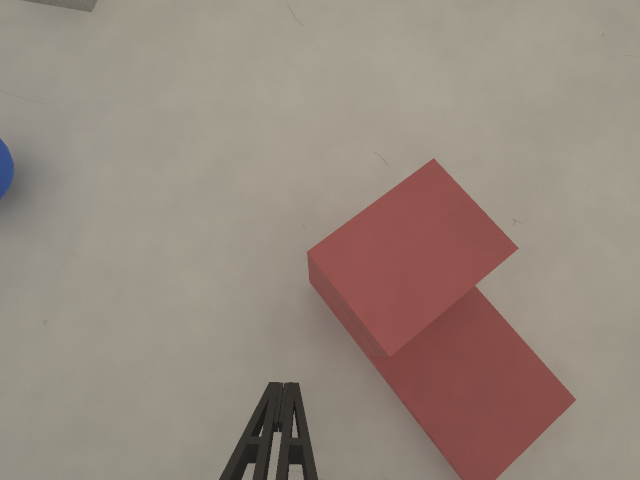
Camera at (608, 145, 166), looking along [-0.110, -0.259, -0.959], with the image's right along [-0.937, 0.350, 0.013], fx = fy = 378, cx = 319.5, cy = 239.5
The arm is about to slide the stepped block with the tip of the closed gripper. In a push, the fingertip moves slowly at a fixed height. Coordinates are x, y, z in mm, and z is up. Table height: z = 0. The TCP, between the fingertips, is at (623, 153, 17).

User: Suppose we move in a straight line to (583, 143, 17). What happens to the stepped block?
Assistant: It slides along with almost no turn.

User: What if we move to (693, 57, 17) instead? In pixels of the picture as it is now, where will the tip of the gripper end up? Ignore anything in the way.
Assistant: (47, 219)
